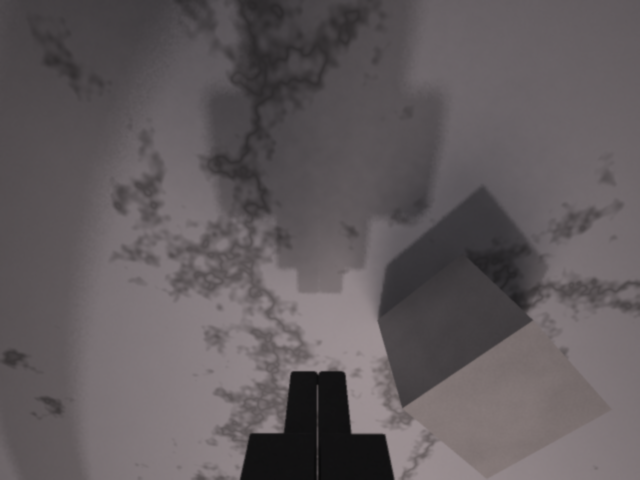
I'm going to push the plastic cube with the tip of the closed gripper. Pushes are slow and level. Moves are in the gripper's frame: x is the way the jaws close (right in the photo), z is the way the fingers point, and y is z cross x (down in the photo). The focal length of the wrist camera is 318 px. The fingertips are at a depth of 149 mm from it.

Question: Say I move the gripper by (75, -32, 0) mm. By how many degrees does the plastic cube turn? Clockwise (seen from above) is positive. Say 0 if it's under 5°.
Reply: 14
